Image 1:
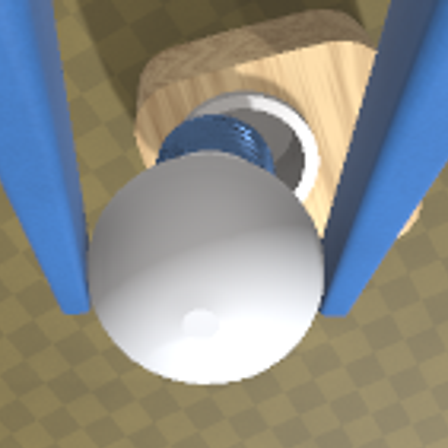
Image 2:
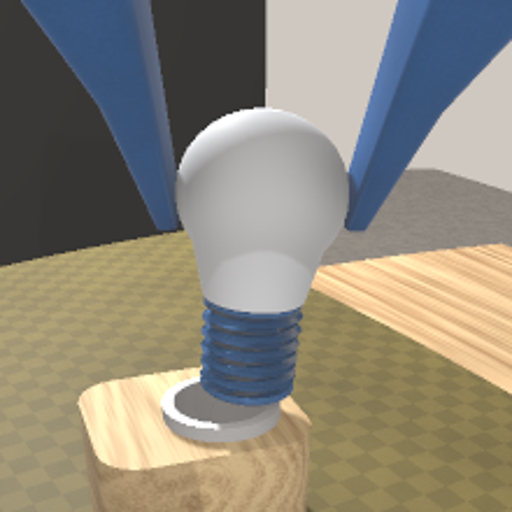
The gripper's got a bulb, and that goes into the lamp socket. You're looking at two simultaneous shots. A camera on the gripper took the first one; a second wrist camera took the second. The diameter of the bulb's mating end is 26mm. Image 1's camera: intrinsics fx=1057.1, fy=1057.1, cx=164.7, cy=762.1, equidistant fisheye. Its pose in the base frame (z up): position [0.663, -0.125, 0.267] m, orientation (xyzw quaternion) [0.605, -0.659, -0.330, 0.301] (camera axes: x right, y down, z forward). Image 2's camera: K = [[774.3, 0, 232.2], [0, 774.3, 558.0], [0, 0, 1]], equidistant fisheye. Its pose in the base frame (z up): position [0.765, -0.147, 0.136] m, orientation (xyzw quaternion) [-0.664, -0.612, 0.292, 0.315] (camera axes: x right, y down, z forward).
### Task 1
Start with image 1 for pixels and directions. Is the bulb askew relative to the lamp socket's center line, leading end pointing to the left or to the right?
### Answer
right
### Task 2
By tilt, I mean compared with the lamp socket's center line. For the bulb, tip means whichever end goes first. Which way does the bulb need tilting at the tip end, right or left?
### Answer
Left
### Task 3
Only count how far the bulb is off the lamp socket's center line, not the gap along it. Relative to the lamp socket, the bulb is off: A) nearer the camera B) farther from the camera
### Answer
A
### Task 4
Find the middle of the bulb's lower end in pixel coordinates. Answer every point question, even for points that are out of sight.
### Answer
[215, 165]
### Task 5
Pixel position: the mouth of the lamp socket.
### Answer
[245, 162]
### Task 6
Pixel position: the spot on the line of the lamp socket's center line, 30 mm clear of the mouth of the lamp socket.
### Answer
[254, 213]
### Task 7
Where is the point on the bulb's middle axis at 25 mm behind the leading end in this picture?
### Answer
[211, 208]
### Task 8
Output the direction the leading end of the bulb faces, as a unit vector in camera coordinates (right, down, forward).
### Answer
[0.07, -0.80, 0.60]
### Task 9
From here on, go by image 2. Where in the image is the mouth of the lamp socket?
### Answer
[221, 399]
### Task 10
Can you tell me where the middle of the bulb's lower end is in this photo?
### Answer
[246, 385]
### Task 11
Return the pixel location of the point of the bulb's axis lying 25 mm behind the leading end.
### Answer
[253, 298]
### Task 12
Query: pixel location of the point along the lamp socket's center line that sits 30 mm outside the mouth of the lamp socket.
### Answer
[220, 296]
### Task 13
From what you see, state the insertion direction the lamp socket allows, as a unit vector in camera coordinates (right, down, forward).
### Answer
[0.00, 0.78, 0.63]
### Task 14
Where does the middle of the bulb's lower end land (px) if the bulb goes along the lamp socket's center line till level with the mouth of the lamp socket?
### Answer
[246, 401]
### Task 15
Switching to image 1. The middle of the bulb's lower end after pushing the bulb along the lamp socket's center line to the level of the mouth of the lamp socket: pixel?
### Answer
[214, 157]
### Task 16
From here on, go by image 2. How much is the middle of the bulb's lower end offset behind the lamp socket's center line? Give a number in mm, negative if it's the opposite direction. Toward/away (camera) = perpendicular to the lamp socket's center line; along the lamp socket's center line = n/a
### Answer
-1
